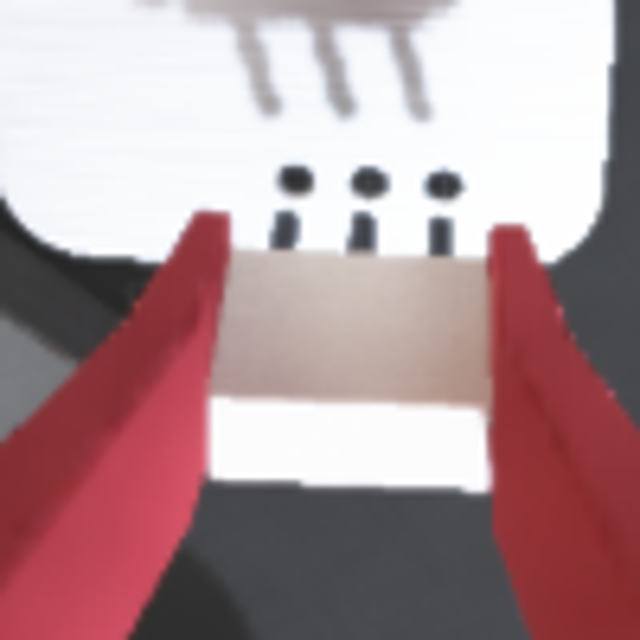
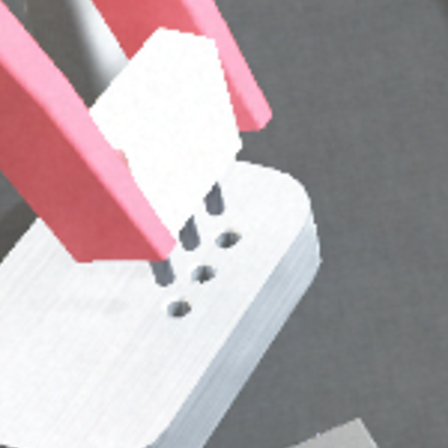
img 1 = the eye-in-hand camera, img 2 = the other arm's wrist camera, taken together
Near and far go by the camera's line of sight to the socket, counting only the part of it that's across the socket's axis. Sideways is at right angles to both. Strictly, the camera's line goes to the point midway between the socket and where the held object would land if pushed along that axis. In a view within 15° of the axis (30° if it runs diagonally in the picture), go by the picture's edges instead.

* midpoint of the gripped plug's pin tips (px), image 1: (363,222)
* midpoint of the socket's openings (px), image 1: (369,184)
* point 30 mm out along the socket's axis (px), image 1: (356,381)
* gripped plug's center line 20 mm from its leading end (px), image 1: (354,355)
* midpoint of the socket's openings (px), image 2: (202,271)
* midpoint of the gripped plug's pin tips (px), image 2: (191,243)
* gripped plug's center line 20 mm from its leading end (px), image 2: (160,146)
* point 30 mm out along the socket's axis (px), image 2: (156,126)
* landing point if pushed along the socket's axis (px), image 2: (200,273)
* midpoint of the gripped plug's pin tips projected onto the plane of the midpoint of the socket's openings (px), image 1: (365,184)
